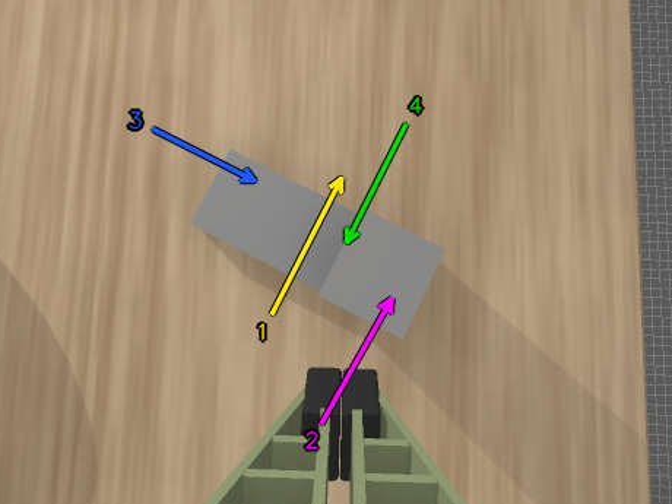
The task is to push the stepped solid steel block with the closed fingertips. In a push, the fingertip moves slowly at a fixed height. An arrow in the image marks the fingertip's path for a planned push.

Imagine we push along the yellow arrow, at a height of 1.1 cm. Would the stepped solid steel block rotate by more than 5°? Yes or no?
Yes
